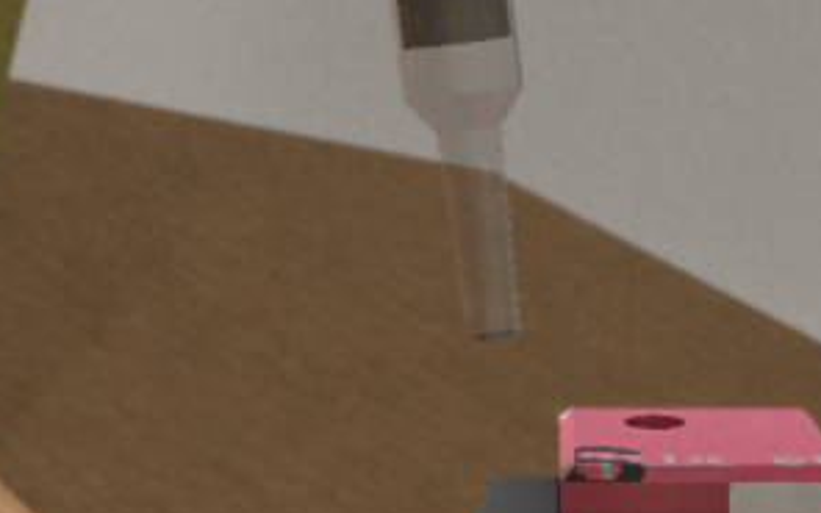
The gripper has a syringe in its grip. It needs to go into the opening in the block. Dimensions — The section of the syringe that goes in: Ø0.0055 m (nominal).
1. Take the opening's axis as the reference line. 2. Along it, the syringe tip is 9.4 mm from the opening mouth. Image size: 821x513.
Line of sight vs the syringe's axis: 82°
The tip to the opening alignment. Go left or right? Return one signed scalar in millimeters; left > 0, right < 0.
-14.4
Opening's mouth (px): [655, 422]
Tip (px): [495, 334]
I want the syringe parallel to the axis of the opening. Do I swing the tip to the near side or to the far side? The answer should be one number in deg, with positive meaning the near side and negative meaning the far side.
-3
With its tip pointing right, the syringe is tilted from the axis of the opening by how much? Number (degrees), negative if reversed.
7
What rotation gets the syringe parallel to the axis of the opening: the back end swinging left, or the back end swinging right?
Right
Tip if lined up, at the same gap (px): [656, 321]
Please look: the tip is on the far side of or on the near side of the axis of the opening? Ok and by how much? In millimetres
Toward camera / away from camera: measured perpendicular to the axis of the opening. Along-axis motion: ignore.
6.9 mm to the near side
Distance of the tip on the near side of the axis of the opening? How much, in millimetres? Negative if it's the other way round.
6.9
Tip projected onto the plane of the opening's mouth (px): [496, 439]
